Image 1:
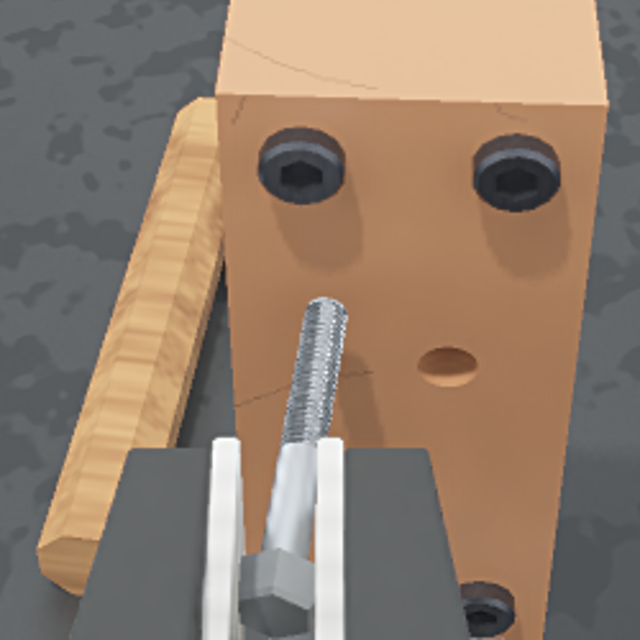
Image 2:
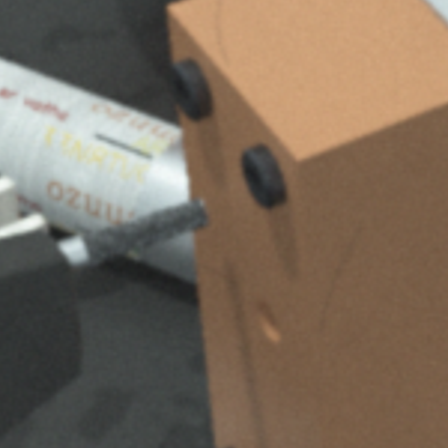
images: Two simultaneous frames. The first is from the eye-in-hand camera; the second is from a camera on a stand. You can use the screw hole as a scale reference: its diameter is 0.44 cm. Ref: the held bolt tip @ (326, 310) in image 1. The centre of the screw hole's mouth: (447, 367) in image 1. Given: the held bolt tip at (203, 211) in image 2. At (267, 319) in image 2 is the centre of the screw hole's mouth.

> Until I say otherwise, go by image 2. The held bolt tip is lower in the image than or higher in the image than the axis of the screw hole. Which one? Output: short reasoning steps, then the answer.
Tip at (203, 211), screw hole at (267, 319)
Gap along the axis ≈ 1.6 mm
Pushed straight in, it lands at (218, 205)
Its miss has a component of 124.0 px toward the top of the picture
Scale that way ≈ 10.9 px/mm
Offset = 124.0 / 10.9 = 11.4 mm
Answer: Higher
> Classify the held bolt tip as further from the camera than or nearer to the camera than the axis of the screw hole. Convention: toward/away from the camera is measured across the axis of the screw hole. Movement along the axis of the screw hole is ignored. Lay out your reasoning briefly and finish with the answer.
Image 2: tip at (203, 211), screw hole at (267, 319)
Image 1: tip at (326, 310), screw hole at (447, 367)
Let g be the gap along the axis, d the offset away from image 2's camera, and s the offset downward in image 2
s ≈ -11.4 mm
In image 2 it looks 1.7 mm out along the axis: 0.96 g + 0.3 d + 0.01 s = 1.7
In image 1 it looks -8.4 mm across the axis (right is positive): -0.74 d + 0.67 s = -8.4
Solving: g = 1.6 mm, d = 1.0 mm
Answer: Further
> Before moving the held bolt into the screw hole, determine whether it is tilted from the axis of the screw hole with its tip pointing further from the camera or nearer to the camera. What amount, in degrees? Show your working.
If it were straight, the held bolt would be seen about 73° from end-on
It's seen about 77° from end-on
Its tail end leans 77 - 73 = 4° further from the camera, so its tip points nearer to the camera
Answer: 4° nearer
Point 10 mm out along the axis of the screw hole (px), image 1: (449, 488)
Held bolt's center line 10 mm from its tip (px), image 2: (101, 245)
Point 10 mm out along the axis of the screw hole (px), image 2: (169, 360)
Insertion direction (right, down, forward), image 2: [0.86, -0.35, 0.36]
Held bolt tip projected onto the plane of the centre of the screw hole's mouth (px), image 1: (327, 293)
